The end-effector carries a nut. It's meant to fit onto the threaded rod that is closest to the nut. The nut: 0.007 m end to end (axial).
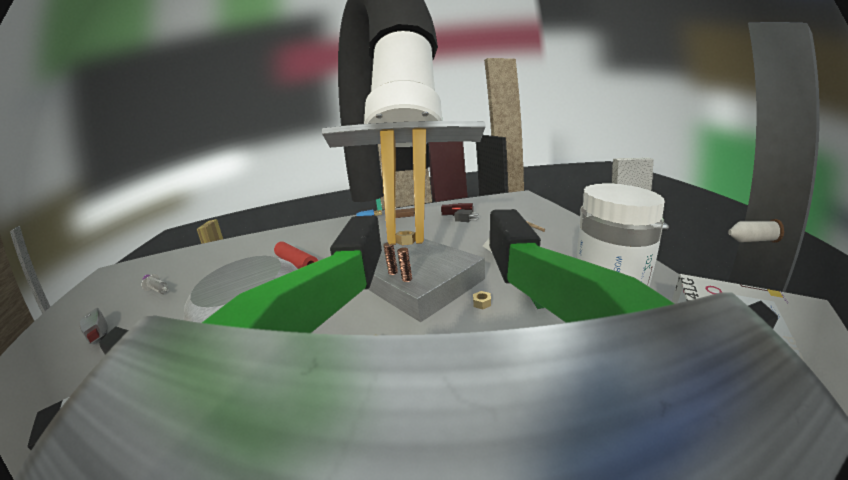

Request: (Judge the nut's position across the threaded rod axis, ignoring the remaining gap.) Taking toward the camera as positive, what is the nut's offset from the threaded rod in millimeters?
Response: -4 mm
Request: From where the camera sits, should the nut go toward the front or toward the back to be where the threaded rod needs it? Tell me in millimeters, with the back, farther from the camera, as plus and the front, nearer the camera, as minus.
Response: -4 mm
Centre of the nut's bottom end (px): x=405, y=242
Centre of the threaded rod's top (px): x=402, y=249
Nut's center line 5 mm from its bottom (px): x=405, y=235
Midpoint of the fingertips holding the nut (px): x=405, y=243
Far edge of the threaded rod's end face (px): x=402, y=247
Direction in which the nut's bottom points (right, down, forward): [0.03, 0.95, 0.30]
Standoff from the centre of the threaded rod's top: 3 mm
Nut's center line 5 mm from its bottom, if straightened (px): x=404, y=235
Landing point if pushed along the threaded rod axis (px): x=406, y=246
